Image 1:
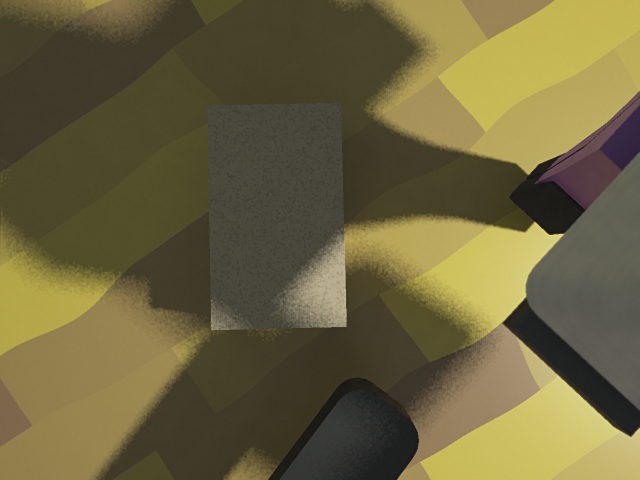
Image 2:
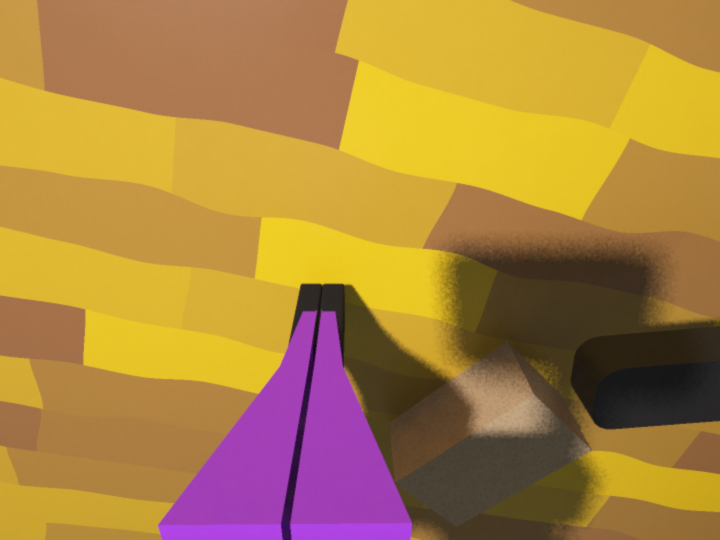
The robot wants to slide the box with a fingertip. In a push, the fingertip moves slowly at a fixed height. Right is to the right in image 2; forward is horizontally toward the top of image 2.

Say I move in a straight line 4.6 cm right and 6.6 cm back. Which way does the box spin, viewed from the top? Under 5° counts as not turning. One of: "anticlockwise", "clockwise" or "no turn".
anticlockwise
